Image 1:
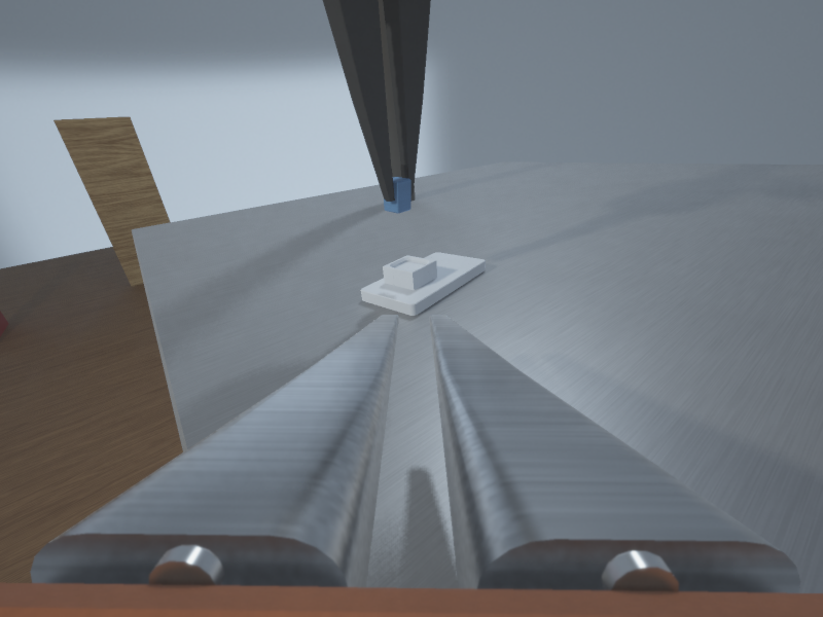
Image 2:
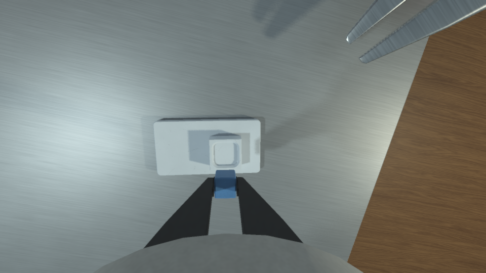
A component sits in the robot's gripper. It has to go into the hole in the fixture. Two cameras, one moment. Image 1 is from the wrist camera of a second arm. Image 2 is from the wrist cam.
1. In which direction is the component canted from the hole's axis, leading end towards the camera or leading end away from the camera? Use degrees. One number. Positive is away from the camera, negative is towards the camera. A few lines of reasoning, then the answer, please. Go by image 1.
If it were straight, the component would be seen about 79° from end-on
It's seen about 76° from end-on
Its tail end leans 79 - 76 = 3° towards the camera, so its leading end points away from the camera
Answer: 3

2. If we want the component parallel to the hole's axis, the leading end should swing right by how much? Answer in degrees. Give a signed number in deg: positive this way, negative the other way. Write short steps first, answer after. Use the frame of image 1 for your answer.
Leading end at (397, 210)
20 mm back along its center line: (396, 181)
If it were straight, that would be at (394, 180)
The difference has a component of 2.1 px right
At about 1.45 px/mm, that's 2.1 / 1.45 = 1.4 mm
Its tail end leans asin(1.4 / 20) = 4° that way, so its leading end points left
Answer: 4

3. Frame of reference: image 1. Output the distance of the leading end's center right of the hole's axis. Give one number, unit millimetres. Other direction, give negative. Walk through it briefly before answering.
Leading end at (397, 210), hole at (409, 263)
Gap along the axis ≈ 38.8 mm
Pushed straight in, it lands at (402, 261)
Its miss has a component of 6.5 px left
Scale that way ≈ 1.32 px/mm
Offset = 6.5 / 1.32 = 4.9 mm
Answer: -4.9

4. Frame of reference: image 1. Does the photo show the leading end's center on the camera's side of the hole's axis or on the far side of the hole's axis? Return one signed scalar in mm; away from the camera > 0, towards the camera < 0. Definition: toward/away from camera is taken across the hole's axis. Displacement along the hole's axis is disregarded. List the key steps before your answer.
Image 1: leading end at (397, 210), hole at (409, 263)
Image 2: leading end at (225, 178), hole at (225, 154)
Let g be the gap along the axis, d the offset away from image 1's camera, and s the offset to the right in image 1
s ≈ -4.9 mm
In image 1 it looks 38.2 mm out along the axis: 0.94 g + 0.33 d = 38.2
In image 2 it looks -0.1 mm across the axis (right is positive): -0.73 d - 0.68 s = -0.1
Solving: g = 39.0 mm, d = 4.7 mm
Answer: 4.7
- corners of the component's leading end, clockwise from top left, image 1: (385, 210), (397, 207), (410, 209), (398, 213)
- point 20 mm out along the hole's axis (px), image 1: (407, 237)
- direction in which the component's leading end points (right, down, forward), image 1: [0.01, 0.87, 0.50]
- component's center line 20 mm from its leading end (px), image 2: (225, 187)
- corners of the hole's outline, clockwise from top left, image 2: (213, 143), (237, 143), (237, 165), (213, 166)
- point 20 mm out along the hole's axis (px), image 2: (225, 162)
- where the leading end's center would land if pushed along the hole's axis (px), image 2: (225, 162)

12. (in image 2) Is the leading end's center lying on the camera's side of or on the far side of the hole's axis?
far side

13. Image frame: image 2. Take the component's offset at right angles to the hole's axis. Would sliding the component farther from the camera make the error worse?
Yes
